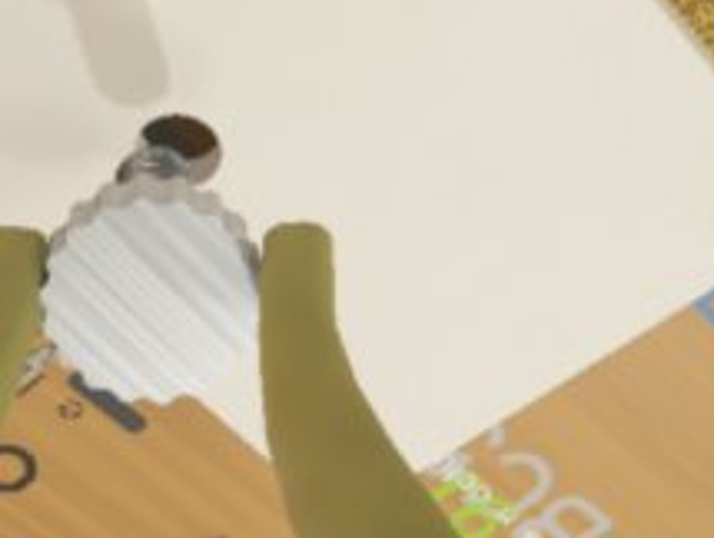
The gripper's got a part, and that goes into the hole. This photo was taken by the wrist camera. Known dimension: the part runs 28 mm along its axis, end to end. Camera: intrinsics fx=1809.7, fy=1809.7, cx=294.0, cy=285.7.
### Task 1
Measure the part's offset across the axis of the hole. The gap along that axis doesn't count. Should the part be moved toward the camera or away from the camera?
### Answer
away from the camera

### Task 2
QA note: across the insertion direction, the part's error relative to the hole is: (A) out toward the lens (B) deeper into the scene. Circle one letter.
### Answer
A

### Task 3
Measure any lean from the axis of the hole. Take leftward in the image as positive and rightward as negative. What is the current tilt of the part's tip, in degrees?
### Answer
3.2°

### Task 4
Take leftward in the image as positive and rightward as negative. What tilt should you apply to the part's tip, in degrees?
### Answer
-3.2°

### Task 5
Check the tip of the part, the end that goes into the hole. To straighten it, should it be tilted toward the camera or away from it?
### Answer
Toward the camera

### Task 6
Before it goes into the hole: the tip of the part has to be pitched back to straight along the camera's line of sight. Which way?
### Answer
Toward the lens

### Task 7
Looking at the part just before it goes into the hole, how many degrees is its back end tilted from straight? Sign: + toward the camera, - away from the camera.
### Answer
+11.4°

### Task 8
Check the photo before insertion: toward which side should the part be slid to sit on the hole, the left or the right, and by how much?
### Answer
The right, 2.0 mm

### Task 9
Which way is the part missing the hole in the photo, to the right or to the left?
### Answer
It's missing it to the left.

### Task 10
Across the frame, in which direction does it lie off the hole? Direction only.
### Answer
left
